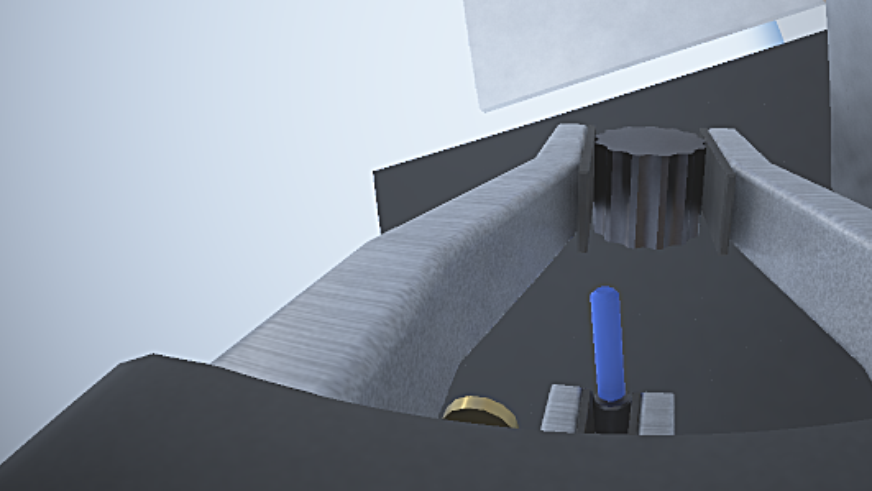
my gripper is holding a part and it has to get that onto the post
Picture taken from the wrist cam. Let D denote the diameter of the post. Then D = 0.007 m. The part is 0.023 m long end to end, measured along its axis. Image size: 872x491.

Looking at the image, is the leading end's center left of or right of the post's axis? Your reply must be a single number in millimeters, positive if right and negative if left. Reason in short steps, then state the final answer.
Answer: Leading end at x=646, y=226, post at x=604, y=290
Gap along the axis ≈ 11.9 mm
Pushed straight on, it lands at x=648, y=268
Its miss has a component of 44.9 px right
Scale that way ≈ 3.98 px/mm
Offset = 44.9 / 3.98 = 11.3 mm
So: 11.3
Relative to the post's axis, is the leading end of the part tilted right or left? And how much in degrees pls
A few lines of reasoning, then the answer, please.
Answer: Leading end at x=646, y=226
20 mm back along its center line: x=650, y=151
If it were straight, that would be at x=642, y=150
The difference has a component of 7.5 px right
At about 4.03 px/mm, that's 7.5 / 4.03 = 1.9 mm
Its back end leans asin(1.9 / 20) = 5° that way, so its leading end points left
So: 5 degrees left
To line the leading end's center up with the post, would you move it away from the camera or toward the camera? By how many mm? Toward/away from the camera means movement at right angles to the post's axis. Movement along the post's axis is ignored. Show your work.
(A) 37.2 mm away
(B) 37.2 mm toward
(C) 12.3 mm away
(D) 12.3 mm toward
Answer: Leading end at x=646, y=226, post at x=604, y=290
Gap along the axis ≈ 11.9 mm
Pushed straight on, it lands at x=648, y=268
Its miss has a component of 19.2 px away from the camera
Scale that way ≈ 1.56 px/mm
Offset = 19.2 / 1.56 = 12.3 mm
So: D
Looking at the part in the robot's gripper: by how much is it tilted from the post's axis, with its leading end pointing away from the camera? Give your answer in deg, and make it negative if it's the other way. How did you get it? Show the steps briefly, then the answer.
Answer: Leading end at x=646, y=226
20 mm back along its center line: x=650, y=151
If it were straight, that would be at x=642, y=150
The difference has a component of 1.5 px toward the camera
At about 0.78 px/mm, that's 1.5 / 0.78 = 1.9 mm
Its back end leans asin(1.9 / 20) = 5° that way, so its leading end points away from the camera
So: 5
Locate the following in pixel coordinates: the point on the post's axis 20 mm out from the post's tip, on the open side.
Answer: x=599, y=212
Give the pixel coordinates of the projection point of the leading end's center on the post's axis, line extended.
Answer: x=601, y=245
